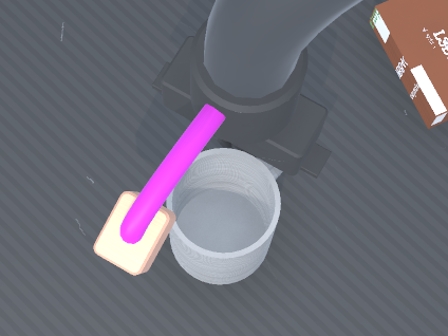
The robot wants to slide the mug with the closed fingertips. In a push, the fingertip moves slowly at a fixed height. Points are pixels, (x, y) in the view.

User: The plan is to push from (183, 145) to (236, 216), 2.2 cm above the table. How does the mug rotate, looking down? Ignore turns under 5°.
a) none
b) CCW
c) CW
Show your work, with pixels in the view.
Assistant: In the view, it goes mostly down.
The center of mass is at (227, 215). Projected to the push's height, it's at (226, 221).
The push's line passes right of the center of mass.
Pushing down, right of the center of mass, turns it clockwise.
Answer: c
